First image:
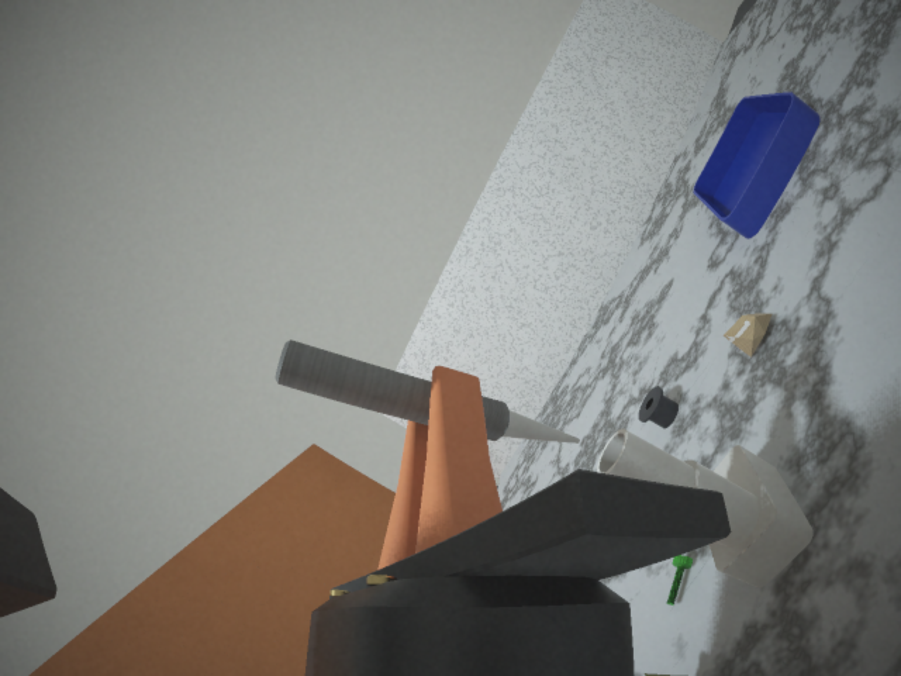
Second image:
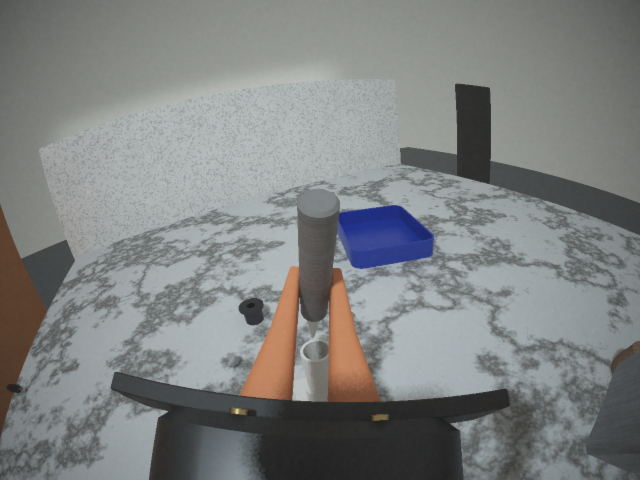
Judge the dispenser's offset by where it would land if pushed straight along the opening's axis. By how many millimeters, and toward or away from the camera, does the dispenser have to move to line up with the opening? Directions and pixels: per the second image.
2 mm away from the camera.

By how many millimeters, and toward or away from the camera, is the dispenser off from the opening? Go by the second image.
2 mm toward the camera.

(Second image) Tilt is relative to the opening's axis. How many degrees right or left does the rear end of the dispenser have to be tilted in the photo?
5° left.

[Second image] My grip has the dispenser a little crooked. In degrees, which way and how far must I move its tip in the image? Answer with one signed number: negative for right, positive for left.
-5°

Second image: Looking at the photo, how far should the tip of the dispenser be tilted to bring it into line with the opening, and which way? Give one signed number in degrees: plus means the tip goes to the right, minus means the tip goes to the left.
5°

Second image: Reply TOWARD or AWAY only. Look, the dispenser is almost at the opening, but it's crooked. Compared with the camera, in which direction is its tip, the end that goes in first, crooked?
AWAY

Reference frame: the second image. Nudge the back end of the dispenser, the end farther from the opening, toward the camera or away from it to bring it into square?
Away from it

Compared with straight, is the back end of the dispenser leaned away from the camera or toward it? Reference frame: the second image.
Toward the camera
